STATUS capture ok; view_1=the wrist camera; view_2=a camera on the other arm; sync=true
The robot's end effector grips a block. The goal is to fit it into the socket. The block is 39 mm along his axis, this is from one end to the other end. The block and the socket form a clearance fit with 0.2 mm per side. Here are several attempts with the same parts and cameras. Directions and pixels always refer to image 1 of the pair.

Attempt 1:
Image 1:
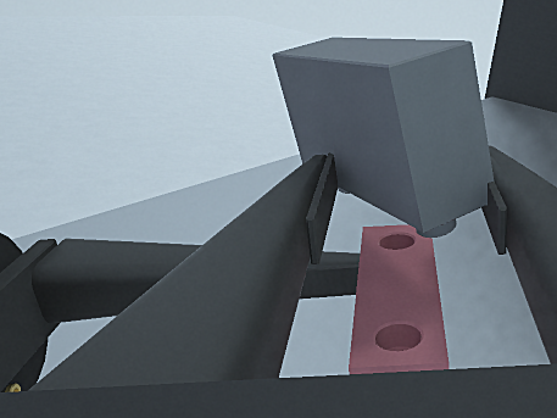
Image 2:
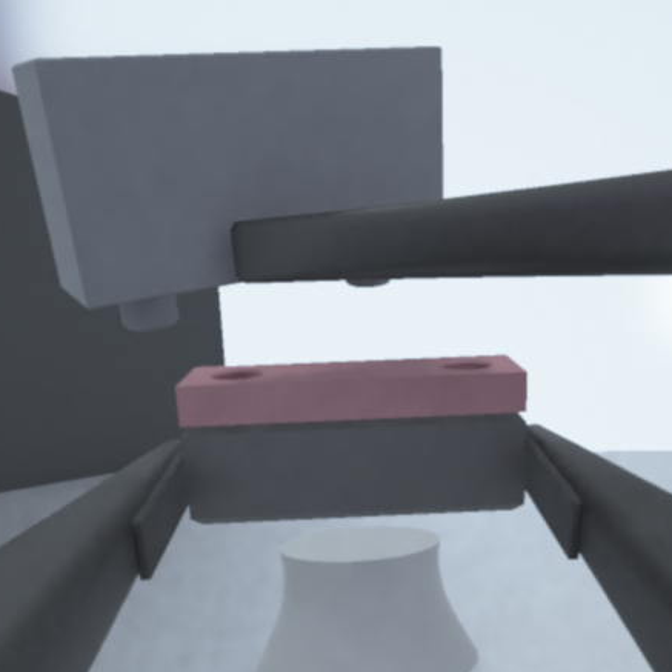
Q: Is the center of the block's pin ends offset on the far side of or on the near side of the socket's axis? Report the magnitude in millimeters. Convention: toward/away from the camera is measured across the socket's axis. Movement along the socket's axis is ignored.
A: far side, 14 mm
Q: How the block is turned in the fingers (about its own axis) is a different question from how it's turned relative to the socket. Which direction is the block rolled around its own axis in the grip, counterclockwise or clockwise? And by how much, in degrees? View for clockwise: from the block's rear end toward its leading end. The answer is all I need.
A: counterclockwise, 29 degrees
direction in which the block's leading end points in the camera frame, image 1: [0.20, 0.91, 0.37]
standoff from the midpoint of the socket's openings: 13 mm

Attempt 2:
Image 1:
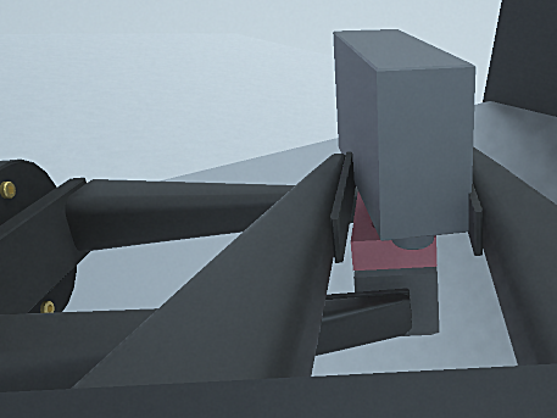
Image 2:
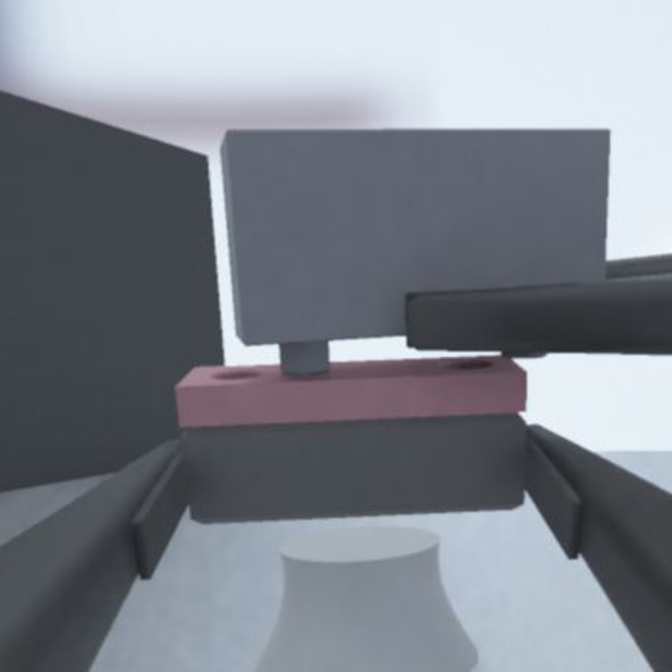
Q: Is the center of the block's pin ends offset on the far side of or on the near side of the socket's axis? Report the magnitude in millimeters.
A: near side, 12 mm
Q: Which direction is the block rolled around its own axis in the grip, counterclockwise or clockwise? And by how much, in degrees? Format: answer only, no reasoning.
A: counterclockwise, 12 degrees
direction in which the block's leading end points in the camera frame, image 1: [0.01, 0.93, 0.36]
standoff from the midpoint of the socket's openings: 0 mm

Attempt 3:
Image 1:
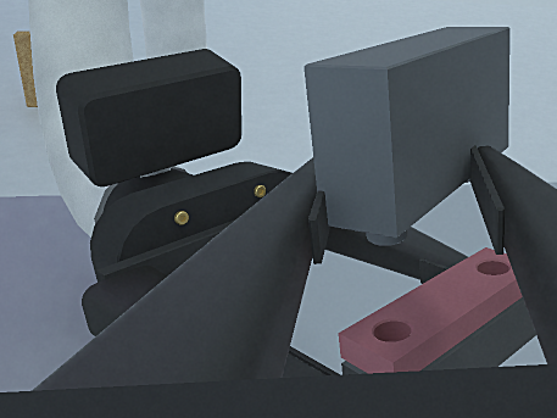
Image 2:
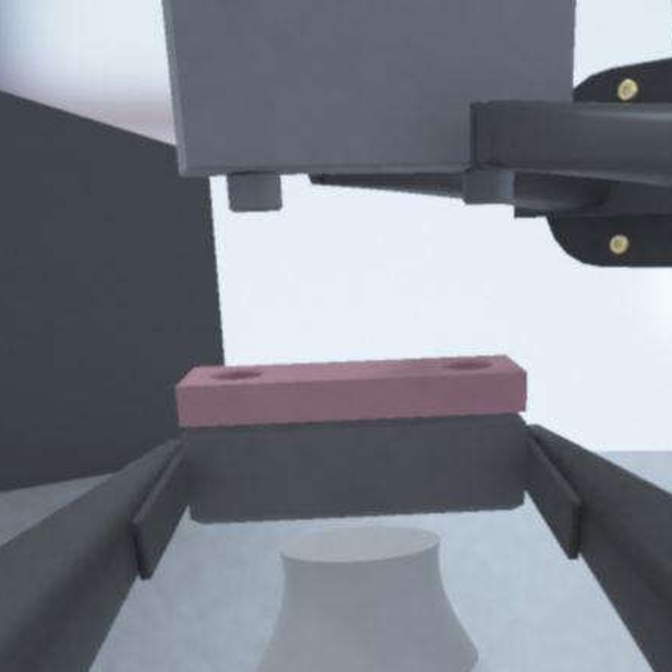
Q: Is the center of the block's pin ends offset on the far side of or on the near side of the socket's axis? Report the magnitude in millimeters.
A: near side, 4 mm
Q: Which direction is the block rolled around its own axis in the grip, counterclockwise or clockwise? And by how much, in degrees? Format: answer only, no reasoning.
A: clockwise, 29 degrees
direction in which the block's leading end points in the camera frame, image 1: [0.05, 0.93, 0.36]
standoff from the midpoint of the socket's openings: 28 mm
